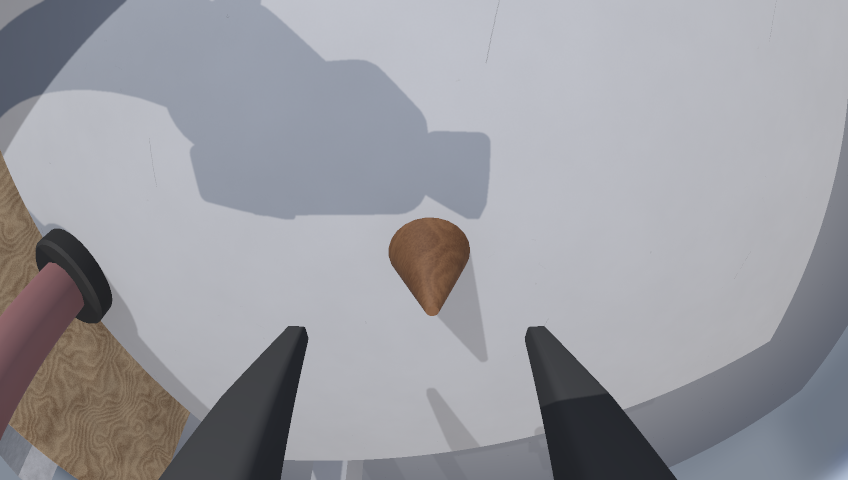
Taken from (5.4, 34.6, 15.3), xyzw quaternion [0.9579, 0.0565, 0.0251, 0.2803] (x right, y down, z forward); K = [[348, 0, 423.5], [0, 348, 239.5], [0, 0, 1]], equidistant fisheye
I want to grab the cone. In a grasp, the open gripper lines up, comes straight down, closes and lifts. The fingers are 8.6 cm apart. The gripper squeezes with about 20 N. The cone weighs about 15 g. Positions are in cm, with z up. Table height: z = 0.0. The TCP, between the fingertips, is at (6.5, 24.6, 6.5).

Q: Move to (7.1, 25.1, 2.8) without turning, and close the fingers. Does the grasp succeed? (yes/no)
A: no

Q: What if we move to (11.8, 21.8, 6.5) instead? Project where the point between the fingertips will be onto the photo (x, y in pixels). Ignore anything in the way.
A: (523, 380)

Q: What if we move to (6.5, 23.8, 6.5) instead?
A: (414, 349)

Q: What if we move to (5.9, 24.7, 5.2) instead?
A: (401, 309)

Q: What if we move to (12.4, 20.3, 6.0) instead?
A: (523, 389)

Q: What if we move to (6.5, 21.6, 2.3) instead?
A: (410, 314)

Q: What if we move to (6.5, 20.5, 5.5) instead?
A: (407, 375)

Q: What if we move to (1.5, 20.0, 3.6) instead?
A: (313, 342)
